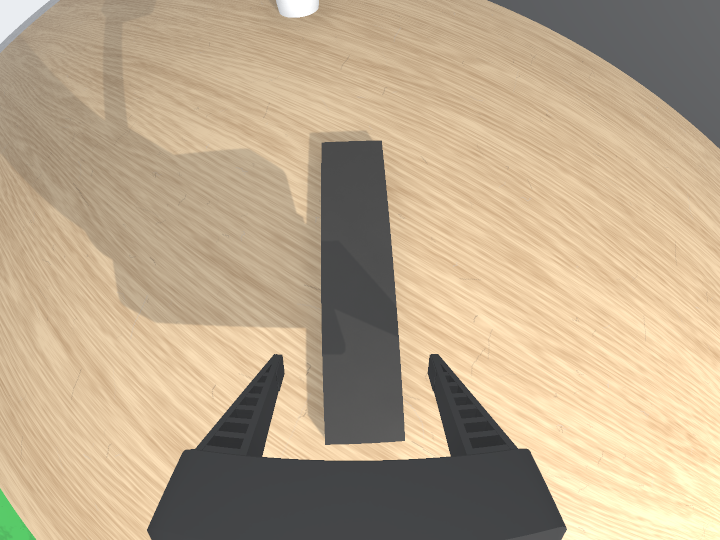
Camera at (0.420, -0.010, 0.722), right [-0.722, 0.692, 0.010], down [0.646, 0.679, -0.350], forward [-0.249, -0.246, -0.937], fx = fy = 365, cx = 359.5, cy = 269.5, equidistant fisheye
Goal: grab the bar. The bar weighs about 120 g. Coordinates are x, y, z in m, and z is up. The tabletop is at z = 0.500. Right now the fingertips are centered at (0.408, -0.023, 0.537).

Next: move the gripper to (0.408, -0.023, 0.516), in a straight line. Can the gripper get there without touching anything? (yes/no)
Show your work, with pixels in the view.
Path of the gripper's tip: (356, 365) to (356, 368)
Height above the table: 0.037 m to 0.016 m
Nothing is in the way.
Answer: yes

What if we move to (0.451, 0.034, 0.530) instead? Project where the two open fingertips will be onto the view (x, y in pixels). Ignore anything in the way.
(301, 496) and (444, 493)

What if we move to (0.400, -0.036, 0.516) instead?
(286, 341) and (415, 342)

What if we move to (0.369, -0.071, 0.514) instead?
(287, 267) and (407, 267)

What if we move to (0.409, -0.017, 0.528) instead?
(293, 374) and (432, 374)
